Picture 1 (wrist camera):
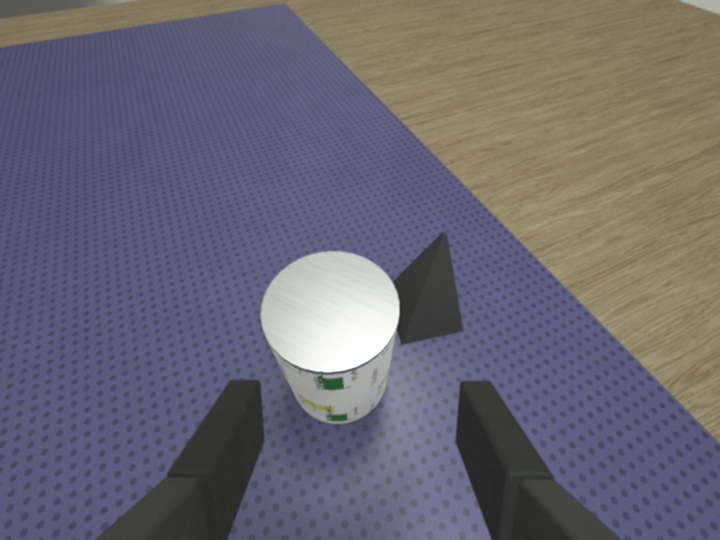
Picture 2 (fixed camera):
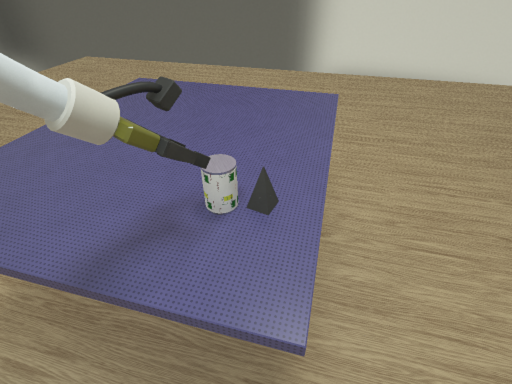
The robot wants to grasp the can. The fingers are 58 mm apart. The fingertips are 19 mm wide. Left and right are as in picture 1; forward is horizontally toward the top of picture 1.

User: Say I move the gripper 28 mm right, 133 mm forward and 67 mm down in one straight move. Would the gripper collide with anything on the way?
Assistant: Yes.
